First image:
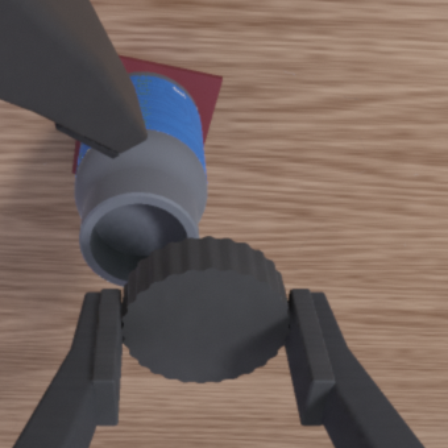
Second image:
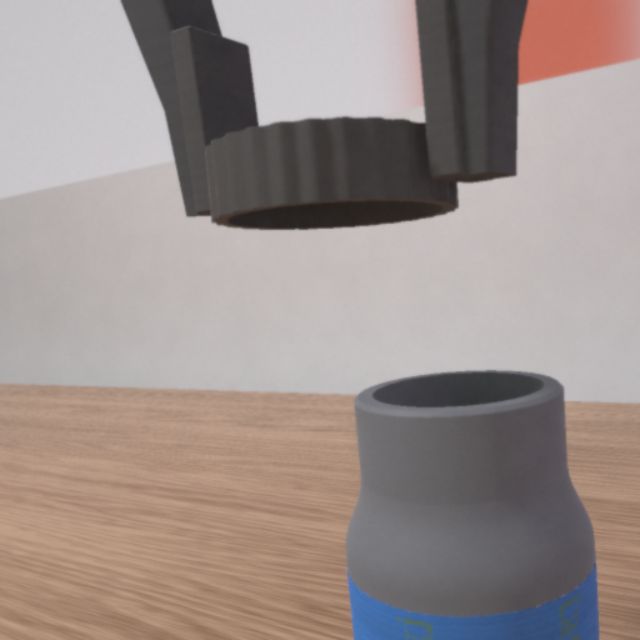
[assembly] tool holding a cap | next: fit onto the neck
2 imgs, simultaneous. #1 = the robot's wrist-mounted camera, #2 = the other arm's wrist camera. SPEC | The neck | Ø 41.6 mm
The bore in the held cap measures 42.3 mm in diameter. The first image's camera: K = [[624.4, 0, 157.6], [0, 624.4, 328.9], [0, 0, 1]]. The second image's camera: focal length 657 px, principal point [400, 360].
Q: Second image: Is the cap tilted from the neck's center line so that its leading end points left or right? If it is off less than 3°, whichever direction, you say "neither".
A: neither
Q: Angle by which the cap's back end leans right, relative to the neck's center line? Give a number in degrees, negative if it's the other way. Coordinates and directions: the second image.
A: 1
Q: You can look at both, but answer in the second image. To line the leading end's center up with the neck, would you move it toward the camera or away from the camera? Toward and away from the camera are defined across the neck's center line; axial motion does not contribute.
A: Toward
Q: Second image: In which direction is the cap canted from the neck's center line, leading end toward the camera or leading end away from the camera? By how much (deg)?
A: Toward, 2°
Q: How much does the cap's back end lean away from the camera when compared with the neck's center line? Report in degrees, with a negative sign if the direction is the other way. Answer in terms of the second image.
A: 2
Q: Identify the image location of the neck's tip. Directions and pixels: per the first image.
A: [139, 245]
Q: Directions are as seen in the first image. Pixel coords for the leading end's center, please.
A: [203, 299]
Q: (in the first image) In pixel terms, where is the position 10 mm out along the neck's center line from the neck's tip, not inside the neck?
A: [138, 264]
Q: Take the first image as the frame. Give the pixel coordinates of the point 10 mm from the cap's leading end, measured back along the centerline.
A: [205, 324]
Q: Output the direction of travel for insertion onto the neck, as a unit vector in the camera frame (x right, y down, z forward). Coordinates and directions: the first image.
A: [0.00, -0.71, 0.70]
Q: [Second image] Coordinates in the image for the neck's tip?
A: [457, 387]
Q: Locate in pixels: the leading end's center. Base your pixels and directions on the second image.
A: [337, 216]
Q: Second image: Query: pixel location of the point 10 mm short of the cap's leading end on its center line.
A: [333, 164]
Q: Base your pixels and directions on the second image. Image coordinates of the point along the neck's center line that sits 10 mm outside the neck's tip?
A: [453, 338]
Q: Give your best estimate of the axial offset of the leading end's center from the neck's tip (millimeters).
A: 36 mm
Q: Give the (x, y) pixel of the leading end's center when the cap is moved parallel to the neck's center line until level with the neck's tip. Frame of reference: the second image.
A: [353, 393]
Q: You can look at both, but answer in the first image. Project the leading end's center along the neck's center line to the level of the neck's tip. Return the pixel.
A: [197, 228]
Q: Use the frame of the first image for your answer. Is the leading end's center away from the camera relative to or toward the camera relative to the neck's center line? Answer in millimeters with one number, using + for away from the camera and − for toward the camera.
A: -7
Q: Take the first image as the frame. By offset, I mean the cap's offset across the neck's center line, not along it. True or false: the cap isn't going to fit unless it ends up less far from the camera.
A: False
